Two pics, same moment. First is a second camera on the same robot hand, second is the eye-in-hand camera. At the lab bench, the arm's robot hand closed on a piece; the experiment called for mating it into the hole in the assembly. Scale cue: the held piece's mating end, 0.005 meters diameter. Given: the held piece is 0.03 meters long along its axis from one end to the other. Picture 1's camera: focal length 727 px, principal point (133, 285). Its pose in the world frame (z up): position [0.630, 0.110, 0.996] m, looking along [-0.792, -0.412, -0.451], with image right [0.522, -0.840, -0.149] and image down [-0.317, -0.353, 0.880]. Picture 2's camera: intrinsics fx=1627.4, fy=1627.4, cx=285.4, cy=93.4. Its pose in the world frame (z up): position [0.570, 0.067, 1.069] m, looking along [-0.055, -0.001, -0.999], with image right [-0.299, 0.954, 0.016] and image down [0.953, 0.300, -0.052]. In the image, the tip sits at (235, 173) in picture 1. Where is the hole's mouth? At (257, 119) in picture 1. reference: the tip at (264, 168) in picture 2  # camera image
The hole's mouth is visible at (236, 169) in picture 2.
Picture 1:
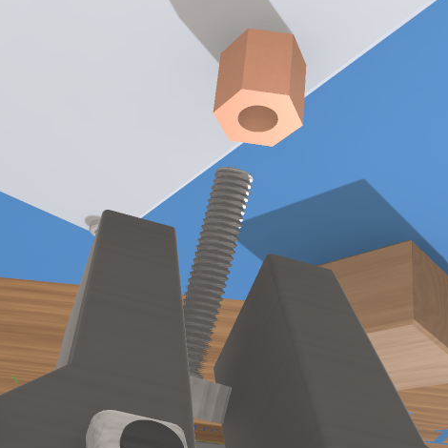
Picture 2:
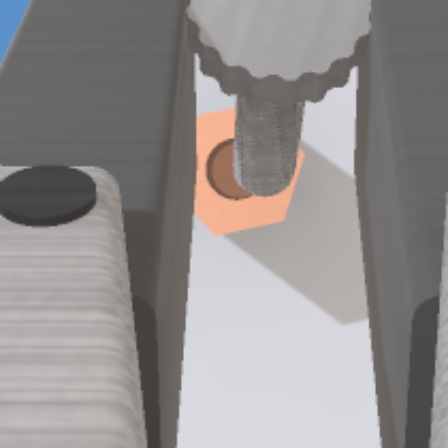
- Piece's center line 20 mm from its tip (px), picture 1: (195, 327)
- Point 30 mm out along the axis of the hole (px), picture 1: (238, 324)
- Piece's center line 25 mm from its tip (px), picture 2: (277, 30)
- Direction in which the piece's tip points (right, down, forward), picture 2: [-0.05, 0.40, 0.91]
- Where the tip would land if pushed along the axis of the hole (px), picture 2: (263, 169)
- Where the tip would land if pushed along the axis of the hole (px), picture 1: (241, 113)
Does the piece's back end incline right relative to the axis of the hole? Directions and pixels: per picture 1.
No
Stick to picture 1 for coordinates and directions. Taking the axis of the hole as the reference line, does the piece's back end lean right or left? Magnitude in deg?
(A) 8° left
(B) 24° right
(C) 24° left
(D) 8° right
A
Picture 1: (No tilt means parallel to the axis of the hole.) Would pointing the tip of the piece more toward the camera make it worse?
Yes
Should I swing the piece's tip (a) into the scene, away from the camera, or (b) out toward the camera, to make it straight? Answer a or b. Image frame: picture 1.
a
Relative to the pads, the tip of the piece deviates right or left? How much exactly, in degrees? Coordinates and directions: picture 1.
Right, 2°
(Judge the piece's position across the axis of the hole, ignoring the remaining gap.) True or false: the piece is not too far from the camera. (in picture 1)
True
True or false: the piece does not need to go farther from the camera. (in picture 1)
False
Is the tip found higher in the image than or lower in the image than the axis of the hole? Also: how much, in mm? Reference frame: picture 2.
0.0 mm
